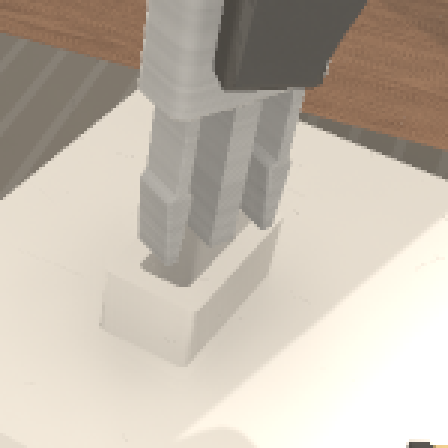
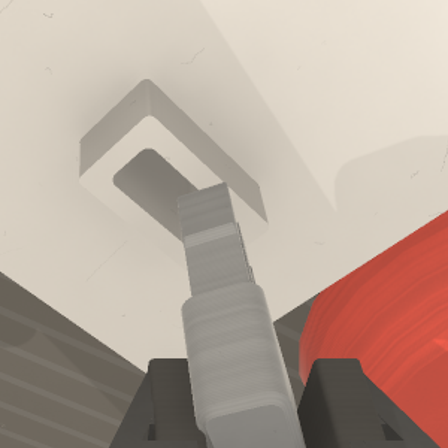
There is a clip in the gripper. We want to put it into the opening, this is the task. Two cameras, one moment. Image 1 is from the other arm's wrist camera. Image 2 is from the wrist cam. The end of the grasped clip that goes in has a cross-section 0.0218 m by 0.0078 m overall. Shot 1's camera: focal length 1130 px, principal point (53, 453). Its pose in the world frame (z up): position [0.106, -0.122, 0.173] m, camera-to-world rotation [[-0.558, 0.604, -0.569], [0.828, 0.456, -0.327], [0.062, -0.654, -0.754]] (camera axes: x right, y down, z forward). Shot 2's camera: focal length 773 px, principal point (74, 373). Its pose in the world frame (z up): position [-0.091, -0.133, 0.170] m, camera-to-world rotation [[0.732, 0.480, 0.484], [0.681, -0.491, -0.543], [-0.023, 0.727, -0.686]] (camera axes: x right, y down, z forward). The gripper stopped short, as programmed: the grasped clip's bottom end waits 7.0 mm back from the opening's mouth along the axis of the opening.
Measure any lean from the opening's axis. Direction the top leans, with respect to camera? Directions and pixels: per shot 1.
Toward the camera.

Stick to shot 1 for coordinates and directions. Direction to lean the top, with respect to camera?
Away from the camera.

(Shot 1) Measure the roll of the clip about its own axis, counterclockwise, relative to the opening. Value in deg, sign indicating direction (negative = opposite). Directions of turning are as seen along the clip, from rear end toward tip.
-25.4

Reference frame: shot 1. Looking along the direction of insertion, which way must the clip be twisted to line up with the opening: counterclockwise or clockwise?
counterclockwise

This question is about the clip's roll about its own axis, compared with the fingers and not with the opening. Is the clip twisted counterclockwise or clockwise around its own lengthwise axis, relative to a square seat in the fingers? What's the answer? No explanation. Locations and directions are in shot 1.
Counterclockwise

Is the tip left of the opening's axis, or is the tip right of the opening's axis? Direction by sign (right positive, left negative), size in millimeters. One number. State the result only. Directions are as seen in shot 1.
0.9

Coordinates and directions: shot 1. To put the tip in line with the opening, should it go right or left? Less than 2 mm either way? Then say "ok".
ok

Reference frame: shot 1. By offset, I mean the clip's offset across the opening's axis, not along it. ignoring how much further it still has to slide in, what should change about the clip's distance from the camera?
make it farther

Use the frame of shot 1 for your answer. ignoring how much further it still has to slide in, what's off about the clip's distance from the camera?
it's too close

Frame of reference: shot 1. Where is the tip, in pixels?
(205, 230)

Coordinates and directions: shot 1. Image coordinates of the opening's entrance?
(197, 241)

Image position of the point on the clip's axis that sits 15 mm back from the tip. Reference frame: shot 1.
(221, 146)

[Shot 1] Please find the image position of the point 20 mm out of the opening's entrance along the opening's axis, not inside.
(219, 131)

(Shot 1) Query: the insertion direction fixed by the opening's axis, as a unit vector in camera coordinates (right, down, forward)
[-0.06, 0.65, 0.75]

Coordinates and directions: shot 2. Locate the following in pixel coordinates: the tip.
(216, 237)

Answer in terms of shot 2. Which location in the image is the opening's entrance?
(176, 204)

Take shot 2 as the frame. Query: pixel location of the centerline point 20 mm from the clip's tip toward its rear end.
(233, 324)

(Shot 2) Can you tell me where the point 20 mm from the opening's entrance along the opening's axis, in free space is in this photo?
(185, 282)

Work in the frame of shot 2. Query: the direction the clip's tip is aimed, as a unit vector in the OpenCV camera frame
[0.00, -0.74, 0.67]

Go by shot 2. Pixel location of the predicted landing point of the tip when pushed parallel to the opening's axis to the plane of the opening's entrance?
(212, 212)

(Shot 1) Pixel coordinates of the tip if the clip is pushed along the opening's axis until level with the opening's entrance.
(198, 266)
